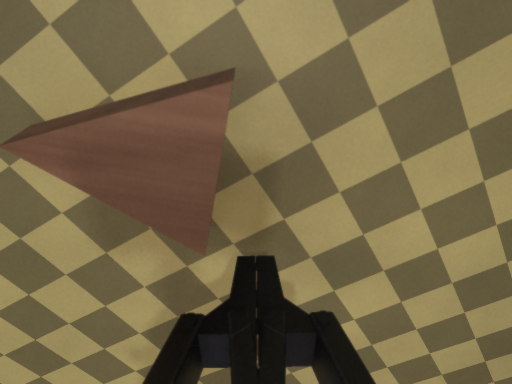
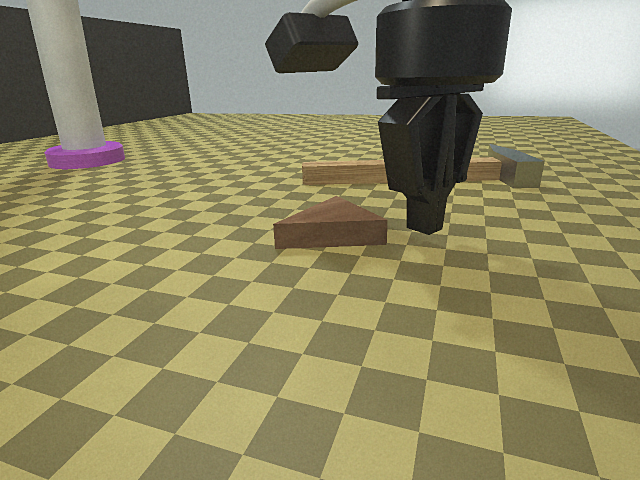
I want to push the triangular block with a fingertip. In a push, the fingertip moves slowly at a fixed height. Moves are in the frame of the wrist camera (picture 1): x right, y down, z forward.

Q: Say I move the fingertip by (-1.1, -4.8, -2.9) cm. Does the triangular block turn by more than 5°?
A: Yes.

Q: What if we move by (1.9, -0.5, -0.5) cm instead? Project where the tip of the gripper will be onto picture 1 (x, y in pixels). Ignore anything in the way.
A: (306, 262)

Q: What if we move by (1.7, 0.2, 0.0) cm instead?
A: (299, 276)
